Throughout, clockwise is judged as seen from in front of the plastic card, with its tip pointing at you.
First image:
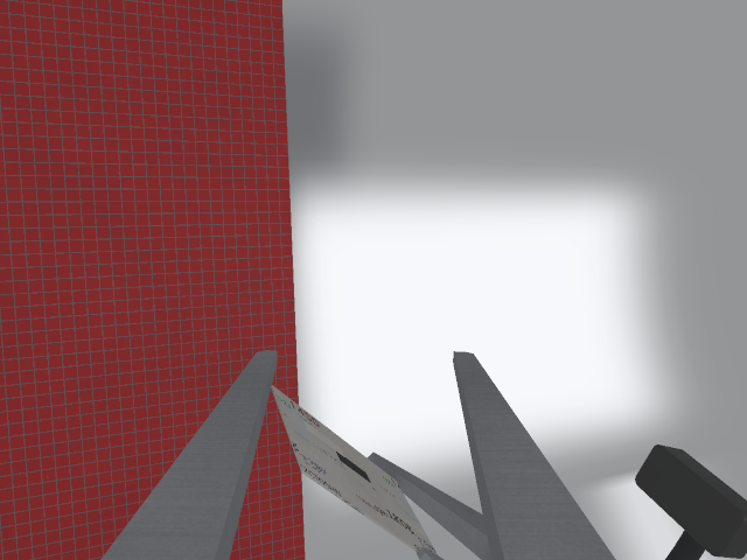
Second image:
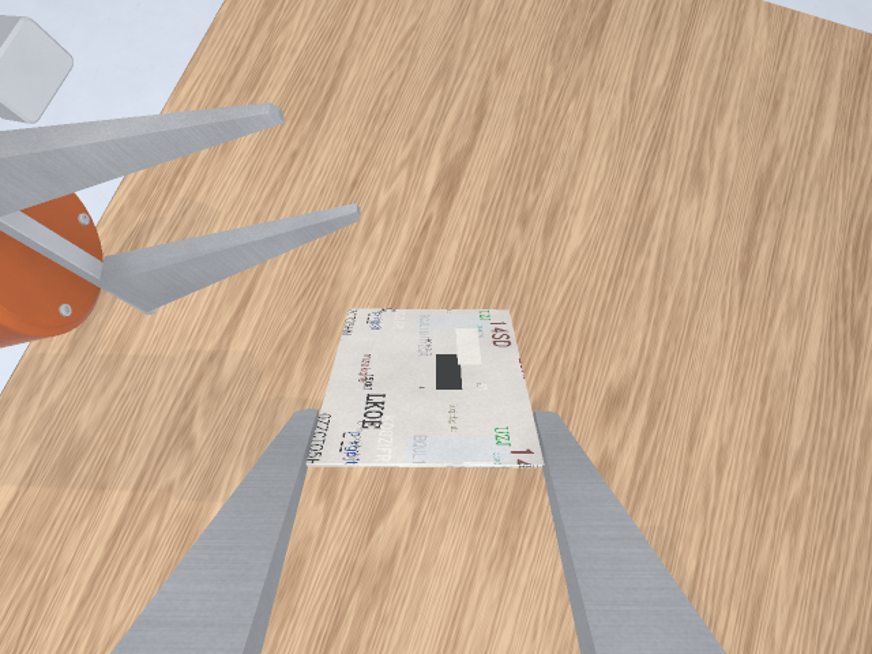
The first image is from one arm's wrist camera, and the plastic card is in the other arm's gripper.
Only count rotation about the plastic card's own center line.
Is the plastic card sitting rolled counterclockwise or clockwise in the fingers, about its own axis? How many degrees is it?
0°
